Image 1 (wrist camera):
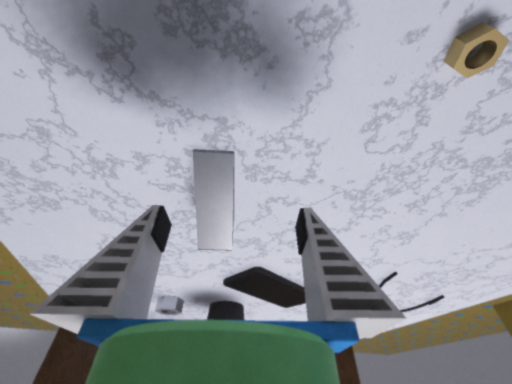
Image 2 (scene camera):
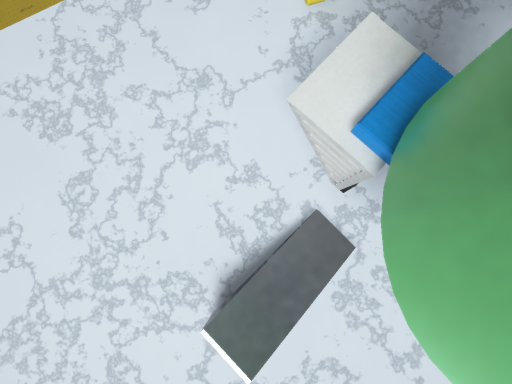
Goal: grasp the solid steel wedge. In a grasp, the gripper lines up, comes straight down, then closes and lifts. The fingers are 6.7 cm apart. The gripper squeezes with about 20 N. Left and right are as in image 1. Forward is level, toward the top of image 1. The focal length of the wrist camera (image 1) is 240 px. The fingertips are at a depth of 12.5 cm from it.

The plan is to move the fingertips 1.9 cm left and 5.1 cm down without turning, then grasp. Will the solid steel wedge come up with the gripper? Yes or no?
No

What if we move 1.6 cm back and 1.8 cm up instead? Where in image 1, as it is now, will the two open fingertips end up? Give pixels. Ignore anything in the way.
(168, 261) and (297, 263)

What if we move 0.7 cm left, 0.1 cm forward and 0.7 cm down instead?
(158, 202) and (283, 204)

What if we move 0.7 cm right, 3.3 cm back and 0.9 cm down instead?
(197, 233) and (300, 234)
